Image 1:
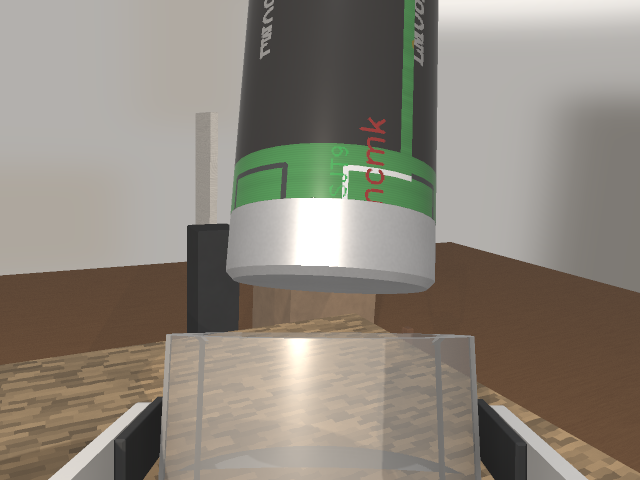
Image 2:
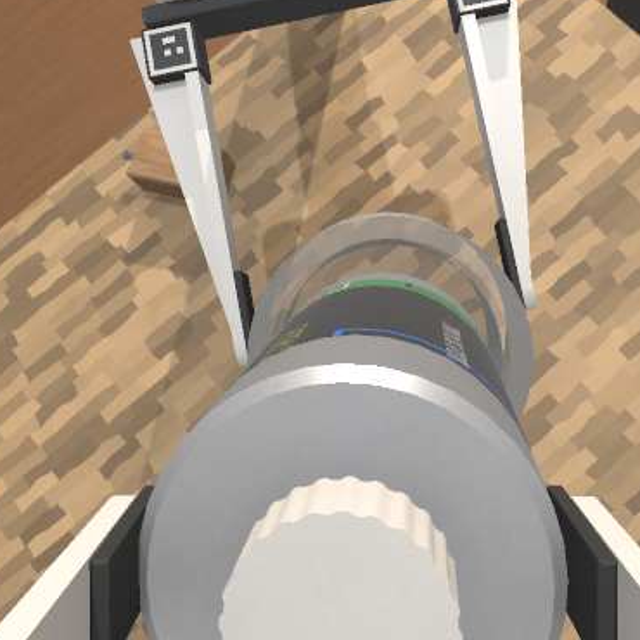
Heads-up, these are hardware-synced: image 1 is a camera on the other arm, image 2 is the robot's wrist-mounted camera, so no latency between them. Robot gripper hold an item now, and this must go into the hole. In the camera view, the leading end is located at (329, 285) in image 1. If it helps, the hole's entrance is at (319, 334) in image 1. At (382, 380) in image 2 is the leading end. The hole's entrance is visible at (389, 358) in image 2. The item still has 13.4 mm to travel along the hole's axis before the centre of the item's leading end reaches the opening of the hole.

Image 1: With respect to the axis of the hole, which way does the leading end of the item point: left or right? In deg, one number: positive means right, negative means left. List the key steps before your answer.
Leading end at (329, 285)
50 mm back along its center line: (337, 118)
If it were straight, that would be at (329, 117)
The difference has a component of 8.3 px right
At about 3.35 px/mm, that's 8.3 / 3.35 = 2.5 mm
Its tail end leans asin(2.5 / 50) = 3° that way, so its leading end points left
=> -3

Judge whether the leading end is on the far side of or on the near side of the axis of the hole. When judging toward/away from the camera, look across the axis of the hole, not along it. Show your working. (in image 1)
Leading end at (329, 285), hole at (319, 334)
Gap along the axis ≈ 13.4 mm
Pushed straight in, it lands at (329, 334)
Its miss has a component of 0.2 px to the far side
Scale that way ≈ 0.07 px/mm
Offset = 0.2 / 0.07 = 2.9 mm
=> far side

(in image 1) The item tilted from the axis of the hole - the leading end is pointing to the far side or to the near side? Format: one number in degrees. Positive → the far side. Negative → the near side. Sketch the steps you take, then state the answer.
If it were straight, the item would be seen about 94° from end-on
It's seen about 95° from end-on
Its tail end leans 95 - 94 = 1° to the far side, so its leading end points to the near side
=> -1
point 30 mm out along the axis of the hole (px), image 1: (319, 226)
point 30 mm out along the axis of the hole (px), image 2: (391, 381)
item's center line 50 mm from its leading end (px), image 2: (373, 434)
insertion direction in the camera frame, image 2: [0.03, -0.02, 1.00]
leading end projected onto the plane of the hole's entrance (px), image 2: (382, 369)

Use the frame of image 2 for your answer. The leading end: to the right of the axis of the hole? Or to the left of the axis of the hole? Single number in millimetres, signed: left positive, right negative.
2.1

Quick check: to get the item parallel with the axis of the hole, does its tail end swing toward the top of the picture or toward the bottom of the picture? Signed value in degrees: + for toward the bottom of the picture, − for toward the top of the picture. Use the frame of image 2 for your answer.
-1
